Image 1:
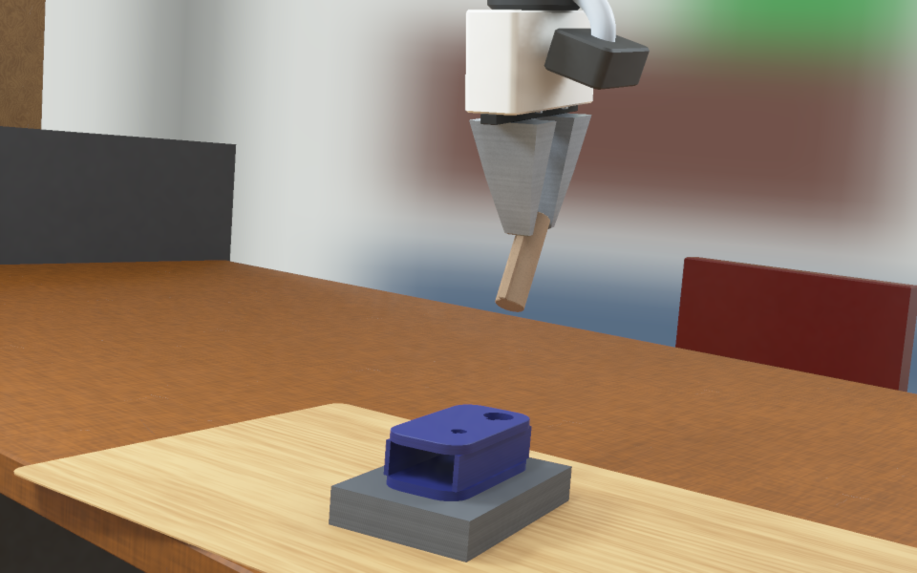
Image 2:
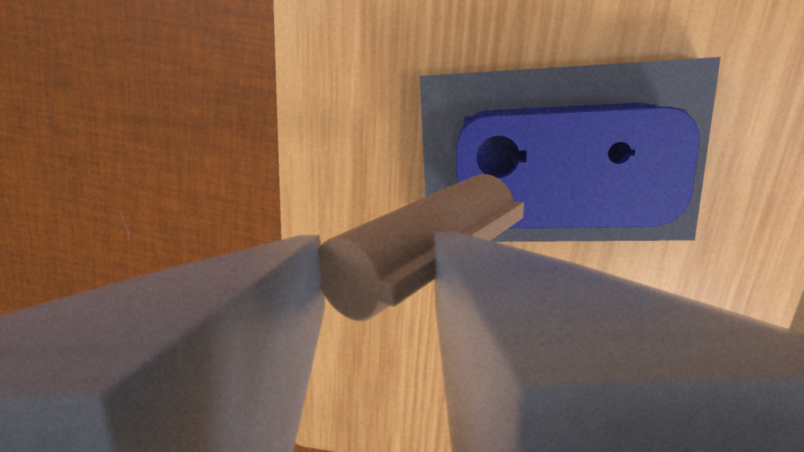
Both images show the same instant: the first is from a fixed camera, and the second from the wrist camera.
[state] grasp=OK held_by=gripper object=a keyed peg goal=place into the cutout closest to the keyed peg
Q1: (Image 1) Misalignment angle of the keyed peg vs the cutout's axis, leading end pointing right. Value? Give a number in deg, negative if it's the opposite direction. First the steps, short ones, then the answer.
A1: Leading end at (509, 306)
30 mm back along its center line: (522, 261)
If it were straight, that would be at (513, 256)
The difference has a component of 9.8 px right
At about 1.66 px/mm, that's 9.8 / 1.66 = 5.9 mm
Its rear end leans asin(5.9 / 30) = 11° that way, so its leading end points left
Answer: -11
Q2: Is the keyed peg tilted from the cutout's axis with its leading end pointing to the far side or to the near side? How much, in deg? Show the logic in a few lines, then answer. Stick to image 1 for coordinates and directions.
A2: If it were straight, the keyed peg would be seen about 83° from end-on
It's seen about 109° from end-on
Its rear end leans 109 - 83 = 26° to the far side, so its leading end points to the near side
Answer: near side, 26°
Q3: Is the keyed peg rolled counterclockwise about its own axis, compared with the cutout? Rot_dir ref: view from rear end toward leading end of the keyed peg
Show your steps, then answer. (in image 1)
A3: Across its leading end, its midline runs from (496, 304) to (521, 307)
Matched to the cutout, that would run from (496, 304) to (522, 307)
So it's rolled about 2° clockwise
Answer: no
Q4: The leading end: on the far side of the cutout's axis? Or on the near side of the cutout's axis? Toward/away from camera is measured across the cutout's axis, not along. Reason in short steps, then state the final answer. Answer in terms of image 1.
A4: Leading end at (509, 306), cutout at (498, 416)
Gap along the axis ≈ 66.2 mm
Pushed straight in, it lands at (500, 413)
Its miss has a component of 2.6 px to the far side
Scale that way ≈ 0.38 px/mm
Offset = 2.6 / 0.38 = 6.8 mm
Answer: far side
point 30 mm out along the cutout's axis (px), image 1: (502, 367)
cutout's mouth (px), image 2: (497, 157)
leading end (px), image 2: (486, 203)
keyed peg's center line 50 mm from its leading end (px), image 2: (380, 261)
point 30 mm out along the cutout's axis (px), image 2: (502, 171)
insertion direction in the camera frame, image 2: [0.14, -0.31, 0.94]
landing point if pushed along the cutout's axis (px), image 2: (482, 162)
